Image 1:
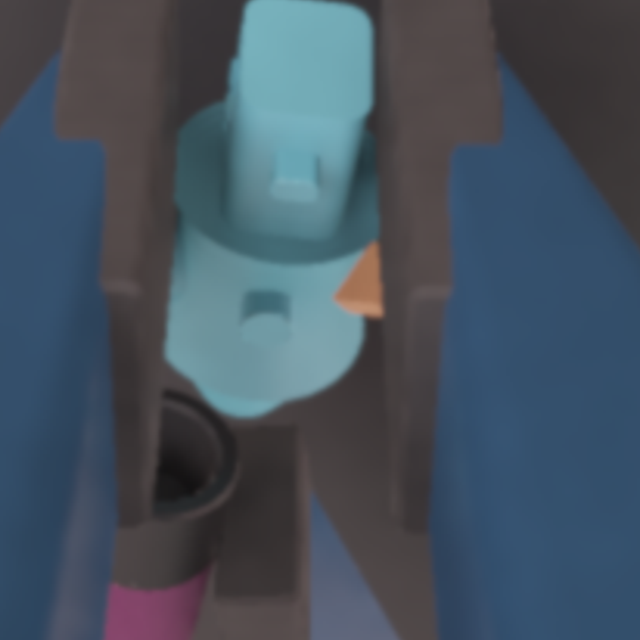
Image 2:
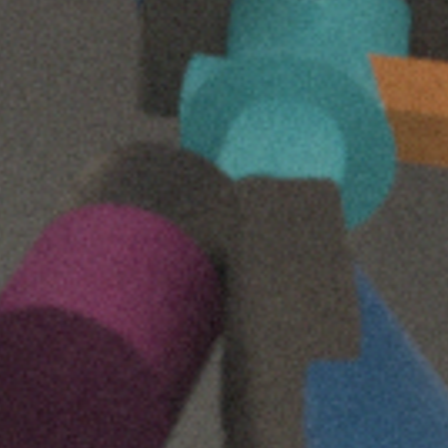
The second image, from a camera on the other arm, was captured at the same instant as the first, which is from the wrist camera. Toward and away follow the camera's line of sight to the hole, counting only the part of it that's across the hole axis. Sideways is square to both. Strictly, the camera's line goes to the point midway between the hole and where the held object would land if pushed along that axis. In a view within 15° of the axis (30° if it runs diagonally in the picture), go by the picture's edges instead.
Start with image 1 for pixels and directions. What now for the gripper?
Swing the gripped part's tail end 3° to the right and 5° away from the viewer, pivoting on its tip. Move the gripped part 6 mm to the left and 3 mm toward the viewer. Then push it straight in.
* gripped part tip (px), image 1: (241, 381)
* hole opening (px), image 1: (157, 448)
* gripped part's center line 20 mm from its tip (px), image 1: (272, 225)
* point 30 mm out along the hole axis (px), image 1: (218, 198)
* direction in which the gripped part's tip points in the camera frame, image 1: [-0.11, 0.72, 0.68]
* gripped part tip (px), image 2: (265, 211)
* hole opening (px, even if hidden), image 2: (164, 227)
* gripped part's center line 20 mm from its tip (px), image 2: (309, 83)
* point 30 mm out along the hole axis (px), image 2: (262, 62)
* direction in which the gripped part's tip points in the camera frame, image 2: [-0.27, 0.57, -0.77]
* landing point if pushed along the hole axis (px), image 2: (238, 262)
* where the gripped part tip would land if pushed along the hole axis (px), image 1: (224, 442)
